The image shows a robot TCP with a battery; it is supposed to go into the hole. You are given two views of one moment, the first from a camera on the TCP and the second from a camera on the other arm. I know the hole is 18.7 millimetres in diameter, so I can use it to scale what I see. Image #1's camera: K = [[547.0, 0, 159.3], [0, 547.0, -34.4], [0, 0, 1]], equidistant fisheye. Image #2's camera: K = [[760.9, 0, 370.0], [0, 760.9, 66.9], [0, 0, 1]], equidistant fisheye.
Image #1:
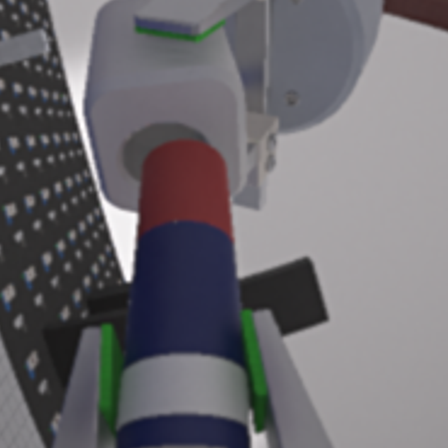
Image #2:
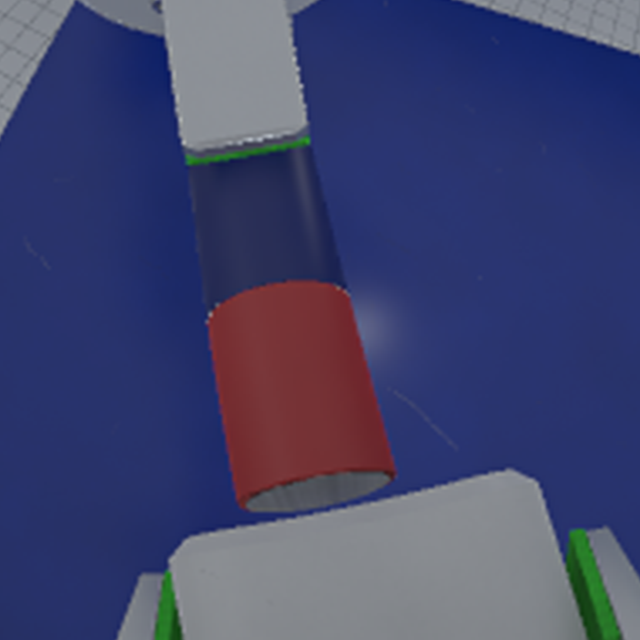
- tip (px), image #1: (184,171)
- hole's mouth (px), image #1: (164,160)
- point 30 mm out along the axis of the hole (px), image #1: (173,264)
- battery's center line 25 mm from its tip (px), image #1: (184,259)
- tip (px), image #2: (318,494)
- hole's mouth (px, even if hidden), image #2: (332,524)
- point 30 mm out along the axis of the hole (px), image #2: (283,298)
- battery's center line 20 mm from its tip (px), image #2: (284,340)
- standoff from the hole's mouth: 3 mm
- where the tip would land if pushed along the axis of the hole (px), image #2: (325,523)
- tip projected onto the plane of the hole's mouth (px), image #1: (183,161)
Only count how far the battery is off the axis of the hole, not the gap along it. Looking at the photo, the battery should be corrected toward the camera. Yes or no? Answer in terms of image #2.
No
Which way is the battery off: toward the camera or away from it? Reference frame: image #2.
Toward the camera, 4 mm.
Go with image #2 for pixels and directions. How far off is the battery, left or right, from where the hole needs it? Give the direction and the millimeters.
1 mm left
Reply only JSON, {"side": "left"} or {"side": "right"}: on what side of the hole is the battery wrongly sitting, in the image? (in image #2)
{"side": "left"}
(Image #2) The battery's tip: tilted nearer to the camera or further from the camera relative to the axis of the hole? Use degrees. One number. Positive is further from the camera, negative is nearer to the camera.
-4
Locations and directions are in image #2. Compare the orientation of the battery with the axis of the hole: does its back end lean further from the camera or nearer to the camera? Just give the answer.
further
